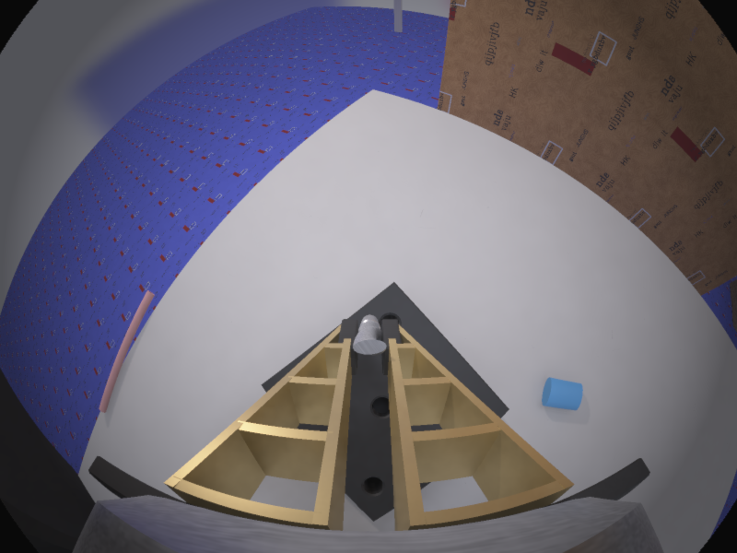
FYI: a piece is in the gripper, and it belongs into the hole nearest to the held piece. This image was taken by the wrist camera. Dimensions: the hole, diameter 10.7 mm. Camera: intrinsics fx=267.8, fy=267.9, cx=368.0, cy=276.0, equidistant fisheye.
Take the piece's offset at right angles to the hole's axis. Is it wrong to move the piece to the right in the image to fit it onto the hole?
No

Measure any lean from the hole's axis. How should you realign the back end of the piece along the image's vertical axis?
Tilt it up

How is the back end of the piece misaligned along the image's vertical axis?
Tilted down

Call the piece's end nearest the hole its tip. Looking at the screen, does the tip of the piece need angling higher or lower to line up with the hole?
Lower

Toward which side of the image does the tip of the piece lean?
Left

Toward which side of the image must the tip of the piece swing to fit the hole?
Right
